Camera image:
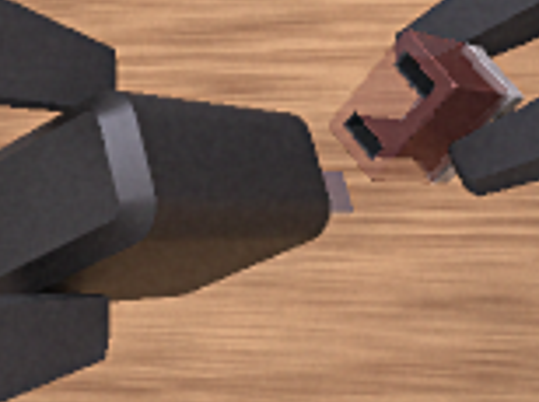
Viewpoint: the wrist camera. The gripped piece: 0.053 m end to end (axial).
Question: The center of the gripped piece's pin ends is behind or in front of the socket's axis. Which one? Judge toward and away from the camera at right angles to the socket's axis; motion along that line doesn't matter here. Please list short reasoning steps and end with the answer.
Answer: Tip at (313, 208), socket at (388, 105)
Gap along the axis ≈ 5.5 mm
Pushed straight in, it lands at (334, 208)
Its miss has a component of 47.6 px away from the viewer
Scale that way ≈ 5.41 px/mm
Offset = 47.6 / 5.41 = 8.8 mm
So: Behind
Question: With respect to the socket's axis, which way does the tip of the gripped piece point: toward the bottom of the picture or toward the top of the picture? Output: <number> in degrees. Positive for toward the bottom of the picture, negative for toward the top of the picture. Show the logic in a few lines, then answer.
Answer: Tip at (313, 208)
50 mm back along its center line: (49, 204)
If it were straight, that would be at (49, 210)
The difference has a component of 6.0 px toward the top of the picture
At about 8.8 px/mm, that's 6.0 / 8.8 = 0.7 mm
Its tail end leans asin(0.7 / 50) = 1° that way, so its tip points toward the bottom of the picture
So: 1
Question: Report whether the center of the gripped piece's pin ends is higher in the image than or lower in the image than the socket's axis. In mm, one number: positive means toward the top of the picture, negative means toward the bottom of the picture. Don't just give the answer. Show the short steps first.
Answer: Tip at (313, 208), socket at (388, 105)
Gap along the axis ≈ 5.5 mm
Pushed straight in, it lands at (334, 208)
Its miss has a component of 105.5 px toward the bottom of the picture
Scale that way ≈ 6.54 px/mm
Offset = 105.5 / 6.54 = 16.1 mm
So: -16.1
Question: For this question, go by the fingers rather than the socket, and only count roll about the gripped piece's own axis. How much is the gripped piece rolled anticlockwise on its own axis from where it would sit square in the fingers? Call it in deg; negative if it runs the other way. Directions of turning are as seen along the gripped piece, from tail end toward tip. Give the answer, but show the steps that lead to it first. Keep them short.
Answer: Across its tip, its midline runs from (307, 188) to (318, 228)
Square in the fingers, that would run from (313, 187) to (312, 229)
So it's rolled about 21° anticlockwise
So: 21
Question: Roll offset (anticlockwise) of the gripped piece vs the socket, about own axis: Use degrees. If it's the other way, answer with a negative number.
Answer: -23
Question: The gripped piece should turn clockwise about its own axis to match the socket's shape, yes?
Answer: No
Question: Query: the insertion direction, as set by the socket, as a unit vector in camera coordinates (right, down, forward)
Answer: [0.52, 0.02, 0.85]
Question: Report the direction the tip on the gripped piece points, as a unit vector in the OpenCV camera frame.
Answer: [0.52, 0.03, 0.85]
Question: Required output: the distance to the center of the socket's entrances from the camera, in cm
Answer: 17.2 cm
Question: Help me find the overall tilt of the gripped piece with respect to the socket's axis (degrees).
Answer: 1 deg
